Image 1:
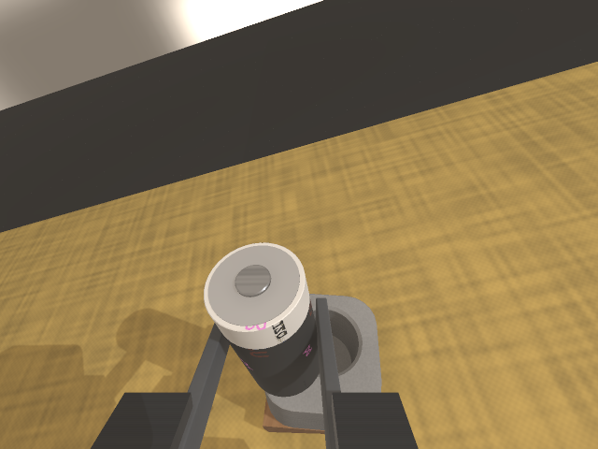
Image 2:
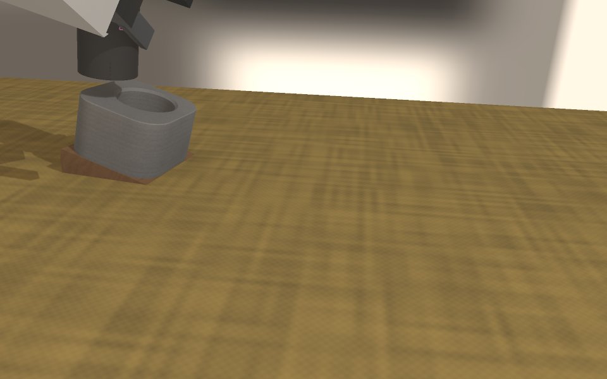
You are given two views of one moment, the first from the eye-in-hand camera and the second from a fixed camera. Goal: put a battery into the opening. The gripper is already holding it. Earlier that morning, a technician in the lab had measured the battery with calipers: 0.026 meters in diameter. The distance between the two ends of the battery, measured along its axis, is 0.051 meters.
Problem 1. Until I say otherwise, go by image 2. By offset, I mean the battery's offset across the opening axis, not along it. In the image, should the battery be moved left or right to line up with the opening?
Right

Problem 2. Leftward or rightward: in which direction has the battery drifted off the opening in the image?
Leftward

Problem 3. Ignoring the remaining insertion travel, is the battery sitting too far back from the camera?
No.

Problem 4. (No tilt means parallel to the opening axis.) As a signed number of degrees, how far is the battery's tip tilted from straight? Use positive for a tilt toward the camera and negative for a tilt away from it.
+4°

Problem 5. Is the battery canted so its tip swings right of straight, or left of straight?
Right

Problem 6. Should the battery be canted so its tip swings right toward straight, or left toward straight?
Left

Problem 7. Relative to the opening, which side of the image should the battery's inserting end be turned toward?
Left
